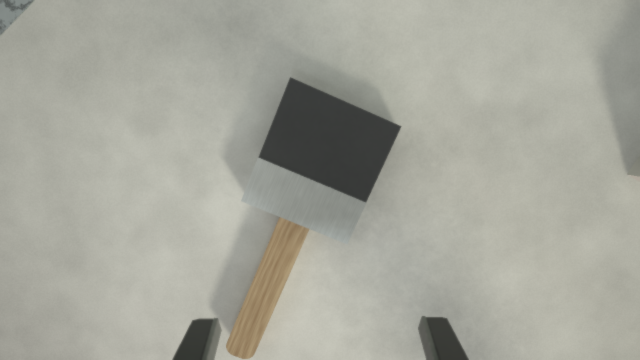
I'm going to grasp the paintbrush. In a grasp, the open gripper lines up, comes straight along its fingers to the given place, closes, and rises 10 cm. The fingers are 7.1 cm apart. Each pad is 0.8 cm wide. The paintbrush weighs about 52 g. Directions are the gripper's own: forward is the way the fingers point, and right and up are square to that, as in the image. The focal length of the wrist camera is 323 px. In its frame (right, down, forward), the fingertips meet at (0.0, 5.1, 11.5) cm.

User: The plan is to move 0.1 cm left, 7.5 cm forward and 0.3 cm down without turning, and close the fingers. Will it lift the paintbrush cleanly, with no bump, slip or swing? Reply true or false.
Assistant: false

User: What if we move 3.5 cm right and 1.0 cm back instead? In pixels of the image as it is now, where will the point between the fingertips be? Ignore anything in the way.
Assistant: (426, 349)

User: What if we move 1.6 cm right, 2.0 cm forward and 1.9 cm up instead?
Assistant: (361, 243)
